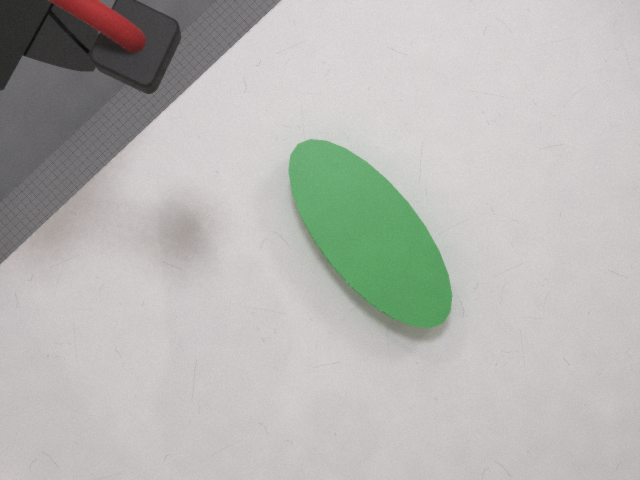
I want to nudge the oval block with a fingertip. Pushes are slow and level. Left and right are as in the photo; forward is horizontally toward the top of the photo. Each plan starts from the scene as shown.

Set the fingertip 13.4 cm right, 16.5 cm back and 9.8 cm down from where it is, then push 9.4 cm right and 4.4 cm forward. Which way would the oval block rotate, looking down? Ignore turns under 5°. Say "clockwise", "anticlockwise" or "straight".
straight

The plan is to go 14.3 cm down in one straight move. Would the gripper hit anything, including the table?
Yes
